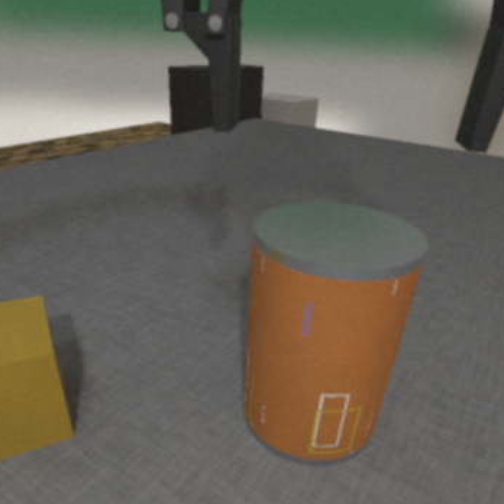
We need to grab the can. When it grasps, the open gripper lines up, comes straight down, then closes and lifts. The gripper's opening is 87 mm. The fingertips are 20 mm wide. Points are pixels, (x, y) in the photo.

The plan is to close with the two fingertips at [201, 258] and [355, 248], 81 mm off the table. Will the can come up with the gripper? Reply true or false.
false
